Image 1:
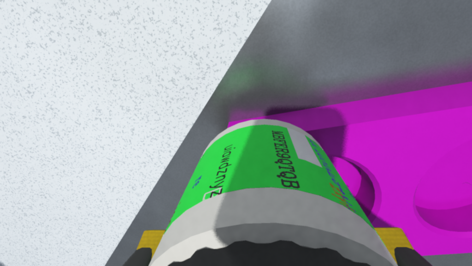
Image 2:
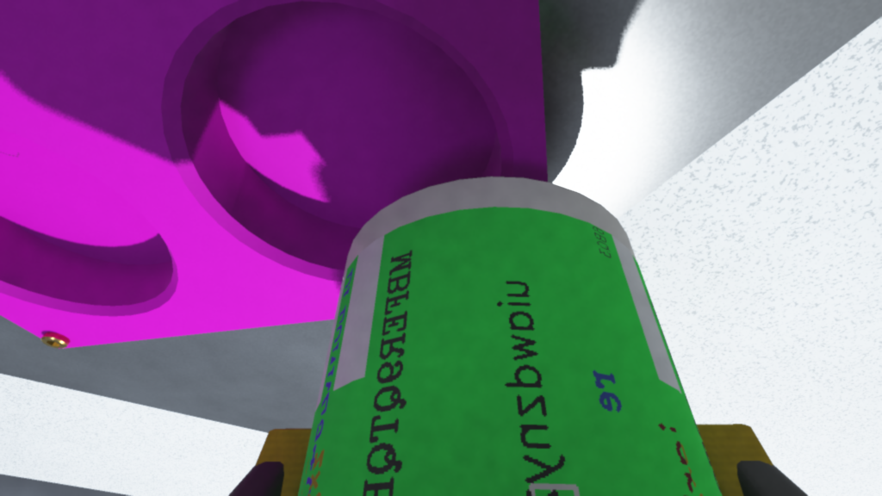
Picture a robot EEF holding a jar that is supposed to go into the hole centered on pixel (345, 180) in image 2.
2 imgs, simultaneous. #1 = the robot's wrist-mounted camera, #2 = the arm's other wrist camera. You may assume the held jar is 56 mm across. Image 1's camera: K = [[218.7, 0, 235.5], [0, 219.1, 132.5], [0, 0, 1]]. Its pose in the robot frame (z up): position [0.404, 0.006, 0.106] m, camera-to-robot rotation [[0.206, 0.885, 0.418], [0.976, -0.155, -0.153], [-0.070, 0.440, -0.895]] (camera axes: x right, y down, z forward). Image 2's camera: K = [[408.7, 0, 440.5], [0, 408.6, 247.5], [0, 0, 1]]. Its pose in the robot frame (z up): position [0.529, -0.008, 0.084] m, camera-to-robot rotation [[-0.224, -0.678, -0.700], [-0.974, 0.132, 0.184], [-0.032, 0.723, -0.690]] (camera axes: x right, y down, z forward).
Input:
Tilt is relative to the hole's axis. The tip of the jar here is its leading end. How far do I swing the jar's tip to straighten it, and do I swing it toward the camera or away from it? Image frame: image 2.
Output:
4°, away from the camera

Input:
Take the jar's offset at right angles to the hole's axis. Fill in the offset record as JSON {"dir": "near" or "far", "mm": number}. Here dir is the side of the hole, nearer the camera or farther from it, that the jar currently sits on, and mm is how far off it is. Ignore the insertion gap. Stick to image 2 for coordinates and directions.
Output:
{"dir": "far", "mm": 16.4}

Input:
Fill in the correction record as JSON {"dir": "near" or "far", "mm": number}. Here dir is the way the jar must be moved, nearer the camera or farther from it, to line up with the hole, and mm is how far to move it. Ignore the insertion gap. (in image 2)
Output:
{"dir": "near", "mm": 16.4}

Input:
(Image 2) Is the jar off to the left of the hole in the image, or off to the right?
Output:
It's off to the right.

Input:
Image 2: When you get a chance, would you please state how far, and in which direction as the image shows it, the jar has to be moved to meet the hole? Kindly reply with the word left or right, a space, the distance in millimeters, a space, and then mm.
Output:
left 28.9 mm

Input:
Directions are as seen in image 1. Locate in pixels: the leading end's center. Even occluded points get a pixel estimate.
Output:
[262, 178]

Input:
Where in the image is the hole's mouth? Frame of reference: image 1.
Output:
[314, 207]

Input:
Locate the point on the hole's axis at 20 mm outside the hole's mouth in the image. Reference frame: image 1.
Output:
[326, 243]

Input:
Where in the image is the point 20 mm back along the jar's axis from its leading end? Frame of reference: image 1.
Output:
[264, 210]

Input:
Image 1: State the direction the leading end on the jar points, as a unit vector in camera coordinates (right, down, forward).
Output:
[0.08, -0.37, 0.93]

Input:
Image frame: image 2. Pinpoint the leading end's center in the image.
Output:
[485, 273]

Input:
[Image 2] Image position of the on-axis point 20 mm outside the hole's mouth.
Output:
[319, 261]

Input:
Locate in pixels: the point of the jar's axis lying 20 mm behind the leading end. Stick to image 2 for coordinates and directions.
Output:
[490, 366]

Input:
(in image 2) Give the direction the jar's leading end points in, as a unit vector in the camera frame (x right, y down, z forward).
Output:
[0.02, -0.77, 0.63]

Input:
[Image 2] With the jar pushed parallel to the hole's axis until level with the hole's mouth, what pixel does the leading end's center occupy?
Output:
[484, 255]

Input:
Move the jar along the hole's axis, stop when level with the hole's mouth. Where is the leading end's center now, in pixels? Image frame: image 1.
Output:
[262, 171]

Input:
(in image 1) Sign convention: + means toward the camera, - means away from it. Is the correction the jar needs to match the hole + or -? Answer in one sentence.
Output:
The correction is -.

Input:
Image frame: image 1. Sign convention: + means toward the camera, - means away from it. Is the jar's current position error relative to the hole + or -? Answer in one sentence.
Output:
The error is +.

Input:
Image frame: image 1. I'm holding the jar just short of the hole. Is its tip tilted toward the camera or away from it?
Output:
Away from the camera.
